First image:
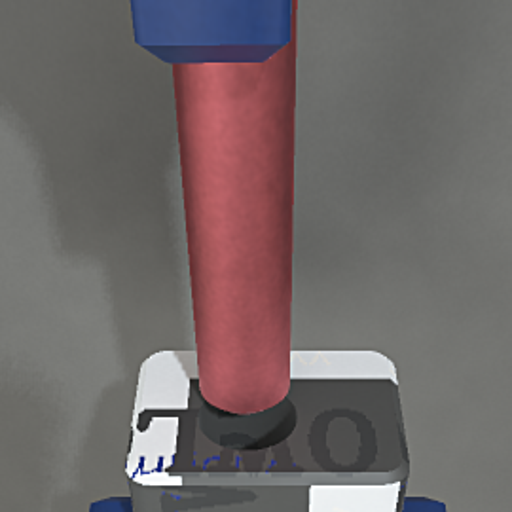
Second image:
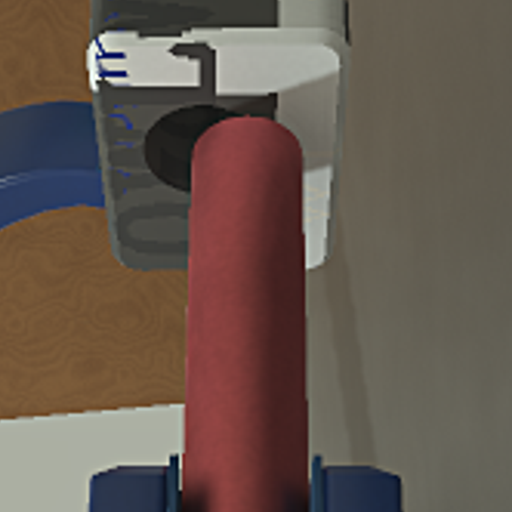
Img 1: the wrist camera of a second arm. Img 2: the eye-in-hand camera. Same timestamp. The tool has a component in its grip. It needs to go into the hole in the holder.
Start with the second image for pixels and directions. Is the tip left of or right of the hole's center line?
Right
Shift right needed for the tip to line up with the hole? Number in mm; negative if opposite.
-4.7
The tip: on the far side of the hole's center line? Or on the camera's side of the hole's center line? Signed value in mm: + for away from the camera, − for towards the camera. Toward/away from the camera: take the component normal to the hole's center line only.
-0.5
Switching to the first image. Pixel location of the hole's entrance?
(247, 416)
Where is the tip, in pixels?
(244, 391)
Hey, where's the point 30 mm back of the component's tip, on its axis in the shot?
(237, 156)
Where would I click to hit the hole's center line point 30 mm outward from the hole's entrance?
(241, 178)
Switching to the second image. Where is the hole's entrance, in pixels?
(202, 151)
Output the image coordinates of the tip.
(247, 149)
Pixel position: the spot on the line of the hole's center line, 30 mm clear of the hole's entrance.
(199, 385)
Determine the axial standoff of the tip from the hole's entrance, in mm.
0.2 mm
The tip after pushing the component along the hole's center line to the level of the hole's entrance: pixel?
(247, 148)
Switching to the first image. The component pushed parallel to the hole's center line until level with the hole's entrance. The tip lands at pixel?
(245, 392)
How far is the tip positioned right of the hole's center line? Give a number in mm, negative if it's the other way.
-0.3
